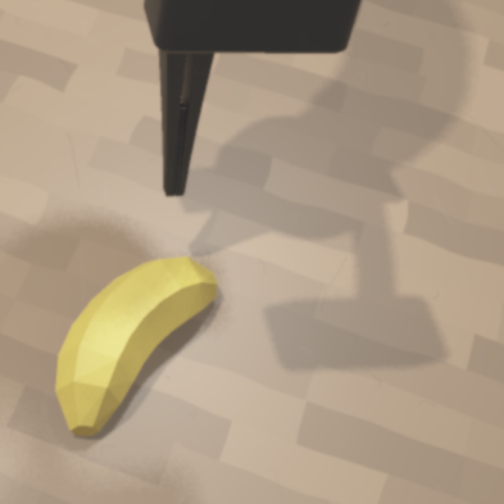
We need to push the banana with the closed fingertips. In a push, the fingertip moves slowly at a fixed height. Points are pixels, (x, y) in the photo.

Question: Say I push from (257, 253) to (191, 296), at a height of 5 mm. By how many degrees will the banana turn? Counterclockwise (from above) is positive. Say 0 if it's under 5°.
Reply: 0
